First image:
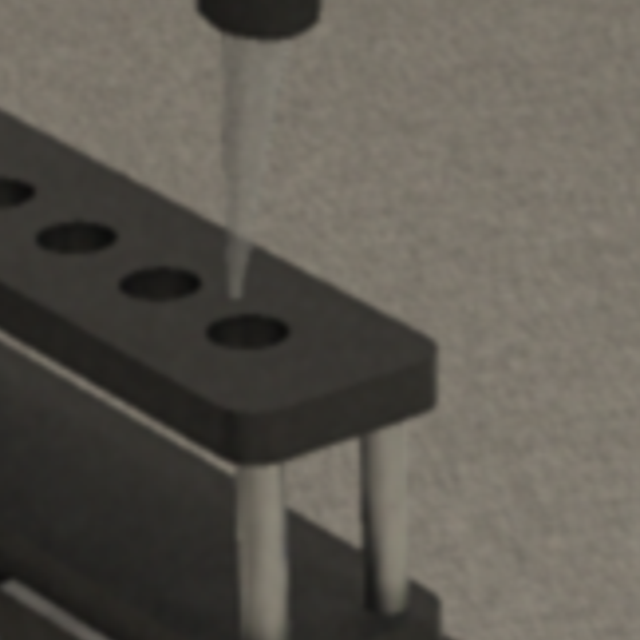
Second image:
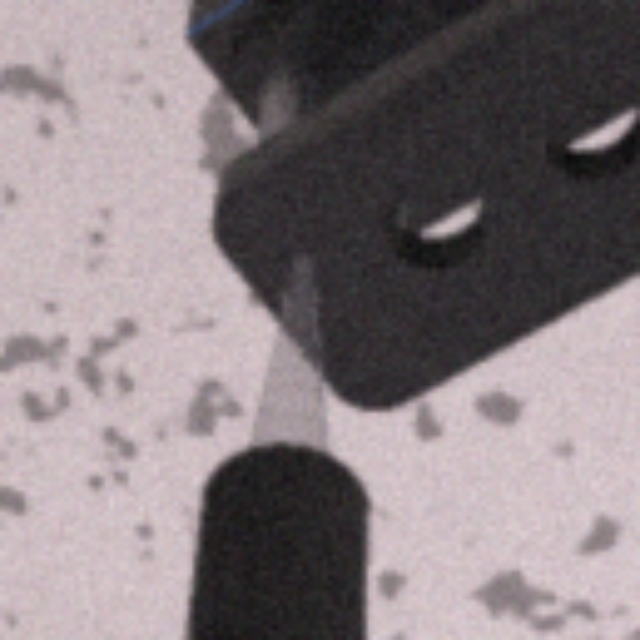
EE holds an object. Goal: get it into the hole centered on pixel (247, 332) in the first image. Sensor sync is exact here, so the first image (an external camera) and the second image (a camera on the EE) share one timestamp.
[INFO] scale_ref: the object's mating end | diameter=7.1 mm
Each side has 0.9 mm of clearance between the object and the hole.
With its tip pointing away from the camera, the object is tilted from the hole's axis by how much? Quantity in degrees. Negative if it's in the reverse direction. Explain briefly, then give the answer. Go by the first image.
If it were straight, the object would be seen about 66° from end-on
It's seen about 65° from end-on
Its back end leans 66 - 65 = 1° nearer to the camera, so its tip points further from the camera
Answer: 1
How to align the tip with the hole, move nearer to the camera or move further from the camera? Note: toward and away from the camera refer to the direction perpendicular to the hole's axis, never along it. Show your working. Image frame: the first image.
The first image: tip at [233, 295], hole at [247, 332]
The second image: tip at [302, 261], hole at [435, 224]
Let g be the gap along the axis, d the offset away from the first image's camera, and s the offset to the right in the first image
s ≈ -1.2 mm
In the first image it looks 3.7 mm out along the axis: 0.91 g + 0.41 d = 3.7
In the second image it looks -11.1 mm across the axis (right is positive): 1.0 d - 0.08 s = -11.1
Solving: g = 9.1 mm, d = -11.2 mm
Answer: Further
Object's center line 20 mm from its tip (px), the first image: [249, 110]
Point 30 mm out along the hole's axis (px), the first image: [238, 57]
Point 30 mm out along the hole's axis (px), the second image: [445, 416]
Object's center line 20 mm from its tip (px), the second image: [291, 415]
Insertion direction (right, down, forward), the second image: [0.05, -0.47, 0.88]
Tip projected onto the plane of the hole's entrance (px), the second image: [305, 209]
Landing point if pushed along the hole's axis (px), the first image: [236, 378]
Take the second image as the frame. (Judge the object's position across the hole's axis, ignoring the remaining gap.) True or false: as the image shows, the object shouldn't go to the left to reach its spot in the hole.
True
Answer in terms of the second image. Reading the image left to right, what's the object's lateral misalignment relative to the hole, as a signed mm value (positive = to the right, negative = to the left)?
-11.2 mm
